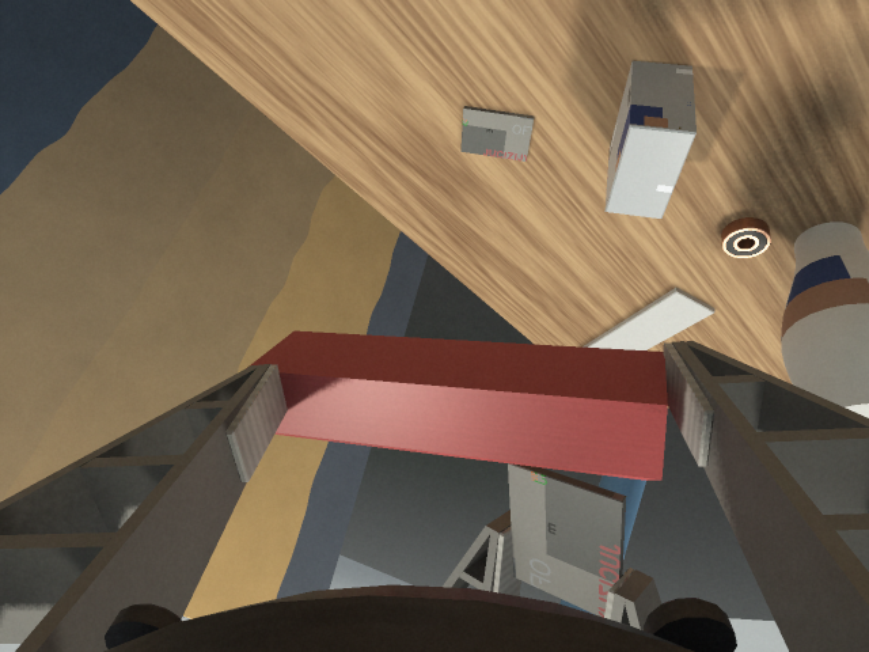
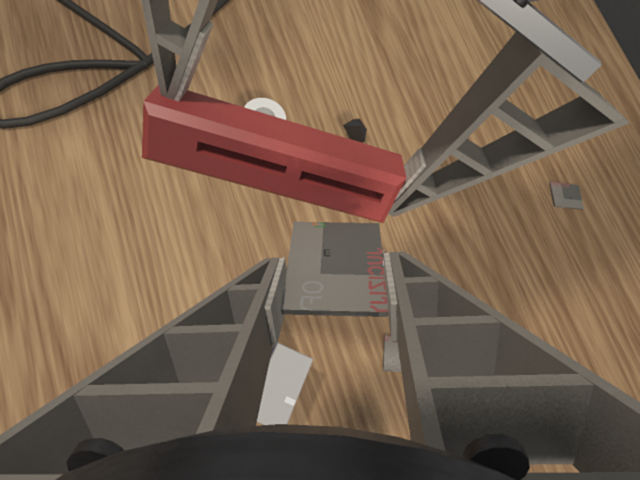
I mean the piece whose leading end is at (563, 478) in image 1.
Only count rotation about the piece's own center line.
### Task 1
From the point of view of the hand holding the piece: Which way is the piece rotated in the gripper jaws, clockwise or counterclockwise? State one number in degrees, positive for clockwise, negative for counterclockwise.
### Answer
5
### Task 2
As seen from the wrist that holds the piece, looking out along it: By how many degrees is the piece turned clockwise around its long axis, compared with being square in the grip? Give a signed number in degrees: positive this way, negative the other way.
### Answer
5
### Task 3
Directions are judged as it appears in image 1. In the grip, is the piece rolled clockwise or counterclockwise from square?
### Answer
counterclockwise
